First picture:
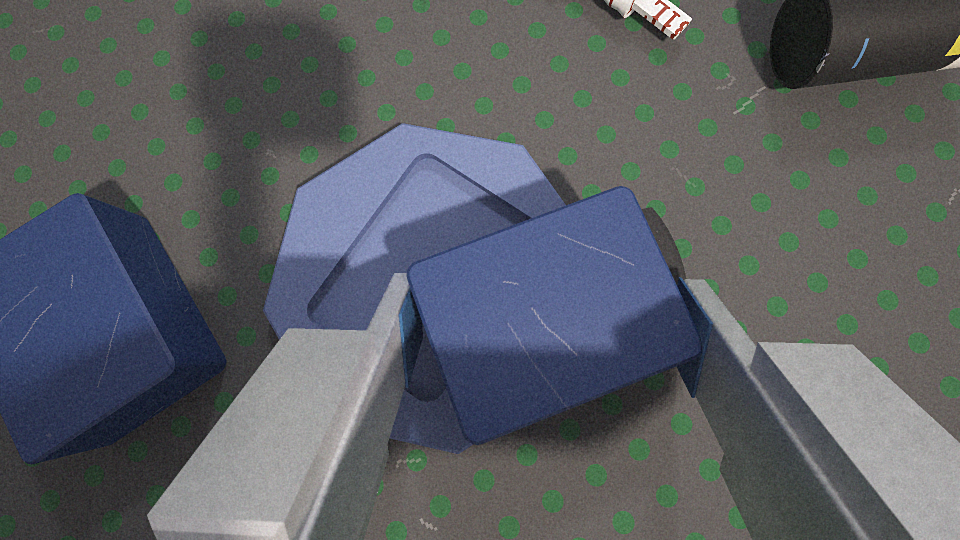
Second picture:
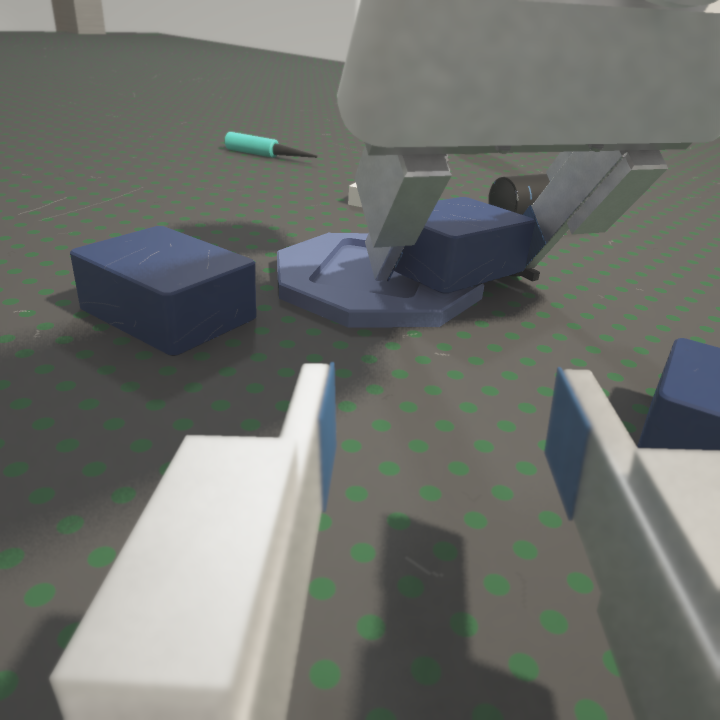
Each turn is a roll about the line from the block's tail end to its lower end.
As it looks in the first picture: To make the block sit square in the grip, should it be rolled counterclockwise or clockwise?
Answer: Clockwise

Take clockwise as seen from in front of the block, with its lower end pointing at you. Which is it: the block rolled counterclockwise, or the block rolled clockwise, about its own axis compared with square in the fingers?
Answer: Clockwise

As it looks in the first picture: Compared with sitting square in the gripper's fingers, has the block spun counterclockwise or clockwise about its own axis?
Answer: Counterclockwise

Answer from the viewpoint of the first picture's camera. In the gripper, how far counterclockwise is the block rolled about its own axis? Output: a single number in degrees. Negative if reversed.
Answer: 23
